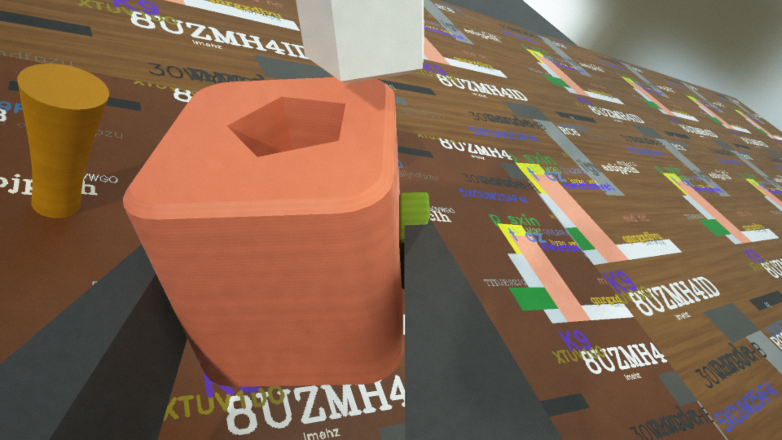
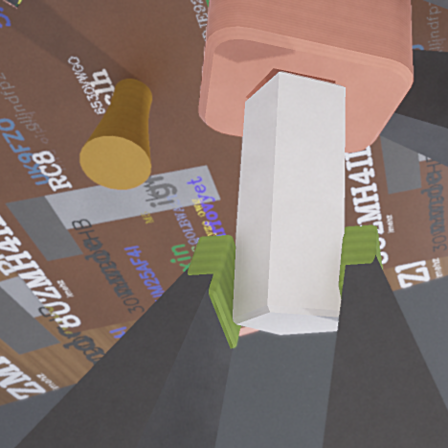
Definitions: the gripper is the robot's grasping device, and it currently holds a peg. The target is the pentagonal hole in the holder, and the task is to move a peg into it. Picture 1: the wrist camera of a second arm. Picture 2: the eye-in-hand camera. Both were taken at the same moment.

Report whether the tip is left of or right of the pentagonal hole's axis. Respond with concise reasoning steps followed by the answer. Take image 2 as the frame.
Tip at (300, 100), pentagonal hole at (296, 97)
Gap along the axis ≈ 10.8 mm
Pushed straight in, it lands at (302, 57)
Its miss has a component of 4.6 px right
Scale that way ≈ 4.42 px/mm
Offset = 4.6 / 4.42 = 1.0 mm
So: Right
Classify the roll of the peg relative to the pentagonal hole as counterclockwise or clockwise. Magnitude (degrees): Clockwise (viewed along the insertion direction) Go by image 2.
Clockwise, 3 degrees
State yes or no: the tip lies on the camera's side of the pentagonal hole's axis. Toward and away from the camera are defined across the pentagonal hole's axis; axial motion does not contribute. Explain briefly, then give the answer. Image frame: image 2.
Image 2: tip at (300, 100), pentagonal hole at (296, 97)
Image 1: tip at (370, 59), pentagonal hole at (290, 123)
Let g be the gap along the axis, d the offset away from image 2's camera, and s the offset to the right in image 2
s ≈ 1.1 mm
In image 2 it looks 0.4 mm out along the axis: 0.84 g + 0.54 d = 0.4
In image 1 it looks 15.8 mm across the axis (right is positive): -1.0 d - 0.07 s = 15.8
Solving: g = 10.7 mm, d = -15.9 mm
So: Yes
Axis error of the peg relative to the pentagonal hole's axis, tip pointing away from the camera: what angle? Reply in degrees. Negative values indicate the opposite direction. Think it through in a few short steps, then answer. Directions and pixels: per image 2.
If it were straight, the peg would be seen about 57° from end-on
It's seen about 57° from end-on
Its tail end leans 57 - 57 = 0°
So: 0
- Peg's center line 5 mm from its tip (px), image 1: (367, 30)
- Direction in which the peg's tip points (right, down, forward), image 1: [0.05, 0.77, 0.63]
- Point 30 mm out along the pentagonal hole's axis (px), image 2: (291, 212)
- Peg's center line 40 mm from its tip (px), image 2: (294, 280)
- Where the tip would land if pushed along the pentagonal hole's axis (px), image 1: (374, 115)
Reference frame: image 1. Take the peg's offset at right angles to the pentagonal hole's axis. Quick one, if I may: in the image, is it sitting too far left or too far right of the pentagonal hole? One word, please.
right
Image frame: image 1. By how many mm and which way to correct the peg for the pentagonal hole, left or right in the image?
15.9 mm left
